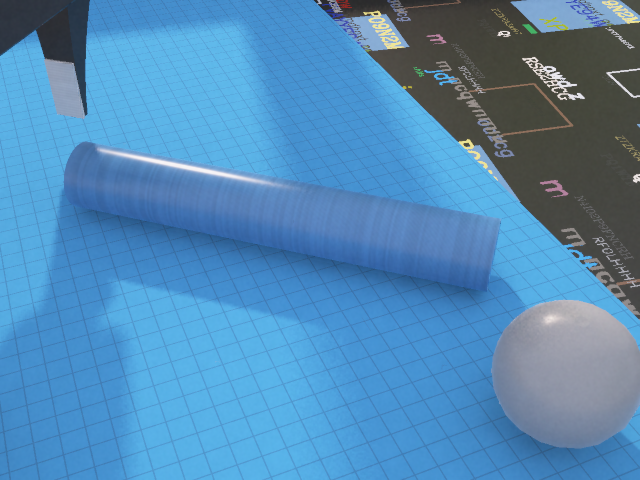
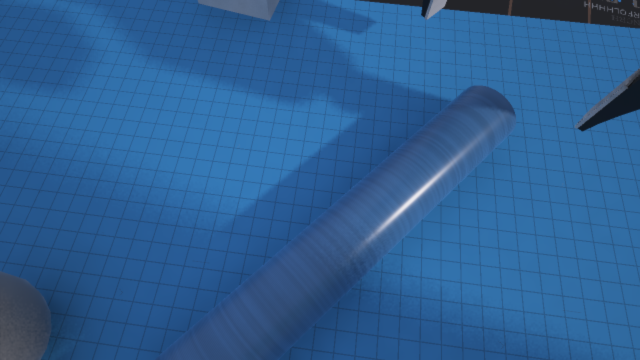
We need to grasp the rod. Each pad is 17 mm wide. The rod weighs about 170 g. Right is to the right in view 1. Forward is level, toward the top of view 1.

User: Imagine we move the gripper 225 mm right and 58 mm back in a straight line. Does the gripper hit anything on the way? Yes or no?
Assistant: No
